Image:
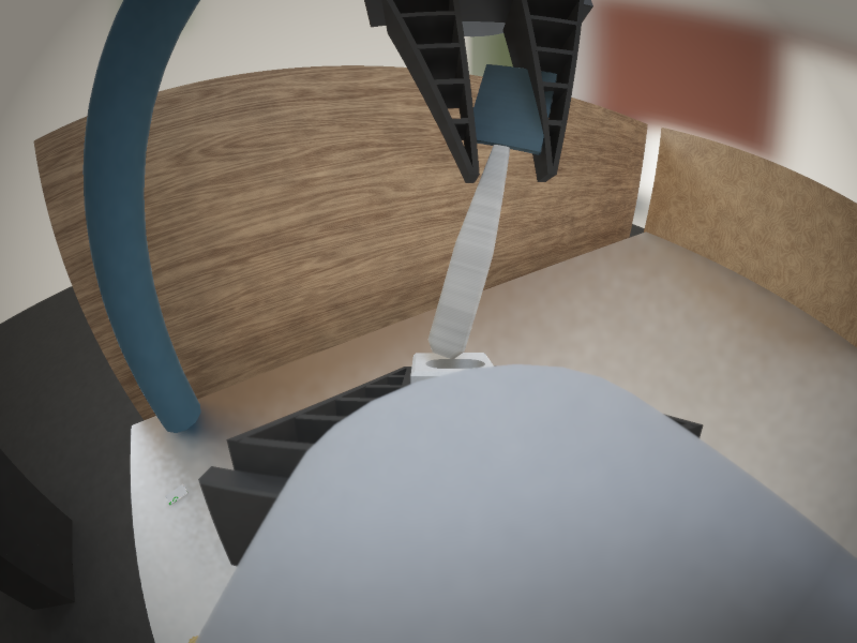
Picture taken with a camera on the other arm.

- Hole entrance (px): x=455, y=363
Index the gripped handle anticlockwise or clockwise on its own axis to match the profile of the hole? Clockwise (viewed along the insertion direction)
Anticlockwise
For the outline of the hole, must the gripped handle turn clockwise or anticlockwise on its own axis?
Anticlockwise
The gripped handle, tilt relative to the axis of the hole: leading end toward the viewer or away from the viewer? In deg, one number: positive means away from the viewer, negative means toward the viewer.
-1
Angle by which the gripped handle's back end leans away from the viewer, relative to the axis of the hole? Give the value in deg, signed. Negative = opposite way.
1
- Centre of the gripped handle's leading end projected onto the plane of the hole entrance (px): x=443, y=361
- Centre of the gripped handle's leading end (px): x=443, y=355
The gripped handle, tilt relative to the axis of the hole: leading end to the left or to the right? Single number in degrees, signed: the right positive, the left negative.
-16
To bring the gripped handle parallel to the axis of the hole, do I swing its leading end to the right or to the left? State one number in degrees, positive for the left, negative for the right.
-16
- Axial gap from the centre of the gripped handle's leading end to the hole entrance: 2.4 mm
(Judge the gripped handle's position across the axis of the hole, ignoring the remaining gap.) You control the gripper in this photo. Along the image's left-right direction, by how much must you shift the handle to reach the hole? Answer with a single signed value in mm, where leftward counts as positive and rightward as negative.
-4.7 mm
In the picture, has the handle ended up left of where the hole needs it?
Yes
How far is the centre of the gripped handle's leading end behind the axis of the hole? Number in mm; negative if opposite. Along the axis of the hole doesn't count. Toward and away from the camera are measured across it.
2.8
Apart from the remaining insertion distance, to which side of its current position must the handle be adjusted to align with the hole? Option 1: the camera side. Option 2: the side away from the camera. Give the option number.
1
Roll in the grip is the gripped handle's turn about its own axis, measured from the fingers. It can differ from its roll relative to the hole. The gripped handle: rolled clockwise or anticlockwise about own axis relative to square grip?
Clockwise
